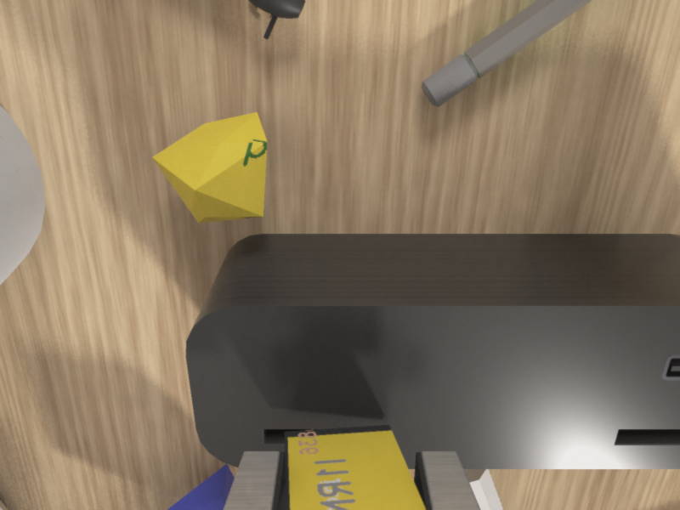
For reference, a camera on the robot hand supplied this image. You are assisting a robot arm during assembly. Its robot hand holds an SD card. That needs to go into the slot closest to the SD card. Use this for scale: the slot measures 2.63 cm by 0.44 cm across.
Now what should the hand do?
Swing the SD card's back end 6 degrees left and 15 degrees away from the camera, pivoting on its leading end. Shift the SD card 4 mm left and 4 mm away from the camera. Then slide it straight in.
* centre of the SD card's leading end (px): (337, 432)
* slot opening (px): (319, 437)
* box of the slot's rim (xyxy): [263, 430, 375, 444]
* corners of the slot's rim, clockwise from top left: (263, 430), (375, 430), (374, 444), (264, 444)
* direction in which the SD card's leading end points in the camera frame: [-0.11, -0.15, 0.98]
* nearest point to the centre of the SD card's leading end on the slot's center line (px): (318, 446)
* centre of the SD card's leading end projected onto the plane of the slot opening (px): (337, 423)
